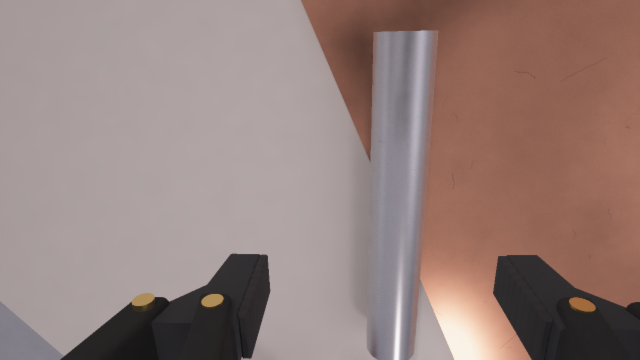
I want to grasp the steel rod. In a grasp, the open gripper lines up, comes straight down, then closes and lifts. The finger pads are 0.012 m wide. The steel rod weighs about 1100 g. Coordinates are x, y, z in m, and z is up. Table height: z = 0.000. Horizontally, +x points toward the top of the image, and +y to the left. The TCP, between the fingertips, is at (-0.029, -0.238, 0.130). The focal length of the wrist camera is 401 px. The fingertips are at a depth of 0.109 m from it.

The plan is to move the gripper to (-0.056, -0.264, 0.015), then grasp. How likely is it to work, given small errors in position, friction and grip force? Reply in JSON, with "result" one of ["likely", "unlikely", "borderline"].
{"result": "borderline"}

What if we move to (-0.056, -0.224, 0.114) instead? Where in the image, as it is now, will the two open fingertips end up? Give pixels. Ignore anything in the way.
(240, 314) and (422, 316)

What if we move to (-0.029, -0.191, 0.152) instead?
(52, 319) and (315, 323)
